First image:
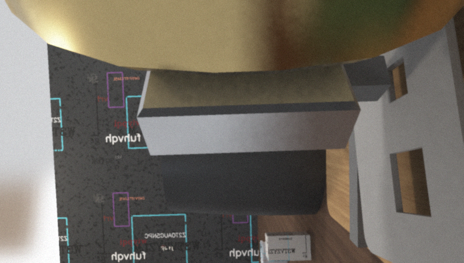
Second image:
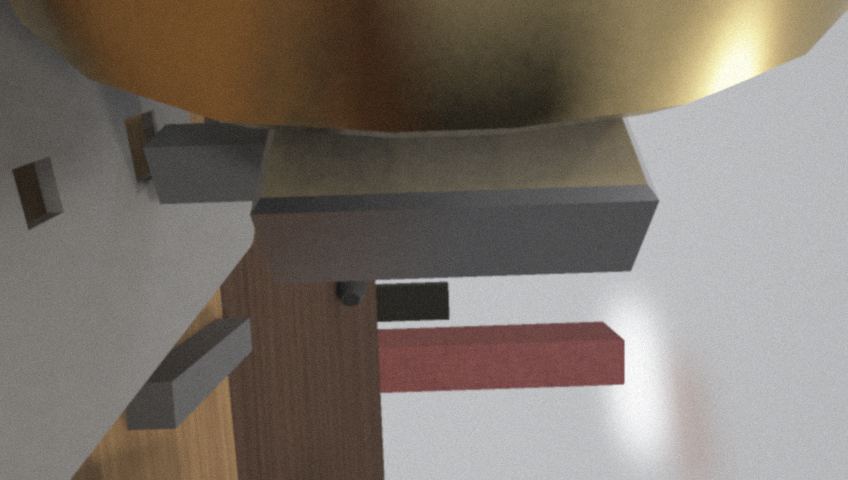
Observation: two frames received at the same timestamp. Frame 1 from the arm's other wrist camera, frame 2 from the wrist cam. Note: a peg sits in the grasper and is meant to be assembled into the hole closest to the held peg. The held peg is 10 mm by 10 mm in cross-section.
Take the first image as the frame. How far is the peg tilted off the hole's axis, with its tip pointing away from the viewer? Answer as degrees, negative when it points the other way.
-0.1
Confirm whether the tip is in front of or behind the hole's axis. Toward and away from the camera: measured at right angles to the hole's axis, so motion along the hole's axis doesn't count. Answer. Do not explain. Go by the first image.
behind
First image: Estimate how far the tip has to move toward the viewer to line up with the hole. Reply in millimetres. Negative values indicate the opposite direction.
3.1
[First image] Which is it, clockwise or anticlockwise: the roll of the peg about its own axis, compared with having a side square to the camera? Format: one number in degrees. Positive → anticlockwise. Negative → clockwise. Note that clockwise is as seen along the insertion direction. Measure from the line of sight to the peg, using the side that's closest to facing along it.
30.7
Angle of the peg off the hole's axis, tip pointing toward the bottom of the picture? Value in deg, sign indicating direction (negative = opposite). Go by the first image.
-0.3
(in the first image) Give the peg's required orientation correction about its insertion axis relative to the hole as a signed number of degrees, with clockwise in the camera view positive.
12.3°
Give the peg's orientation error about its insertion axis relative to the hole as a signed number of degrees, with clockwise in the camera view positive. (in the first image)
-12.3°
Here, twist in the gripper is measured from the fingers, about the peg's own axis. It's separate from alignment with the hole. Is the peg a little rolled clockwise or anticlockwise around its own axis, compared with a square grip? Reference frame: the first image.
clockwise
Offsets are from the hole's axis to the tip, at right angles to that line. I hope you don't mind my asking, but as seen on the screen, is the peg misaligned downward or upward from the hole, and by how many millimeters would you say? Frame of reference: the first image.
Upward, 0.7 mm
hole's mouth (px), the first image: (395, 80)
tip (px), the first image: (380, 78)
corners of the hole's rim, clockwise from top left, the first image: (385, 70), (402, 57), (407, 92), (389, 102)
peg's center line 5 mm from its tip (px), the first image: (364, 79)
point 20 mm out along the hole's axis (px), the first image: (328, 82)
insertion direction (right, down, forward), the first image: [1.00, -0.03, 0.00]
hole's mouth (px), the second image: (145, 146)
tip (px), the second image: (163, 163)
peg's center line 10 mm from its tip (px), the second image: (222, 161)
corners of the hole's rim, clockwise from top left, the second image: (124, 119), (153, 110), (164, 169), (138, 184)
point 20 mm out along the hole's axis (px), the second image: (264, 141)
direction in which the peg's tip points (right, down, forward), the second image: [-1.00, 0.03, 0.00]
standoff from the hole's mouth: 3.1 mm
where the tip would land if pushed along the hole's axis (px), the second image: (144, 164)
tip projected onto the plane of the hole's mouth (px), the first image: (390, 78)
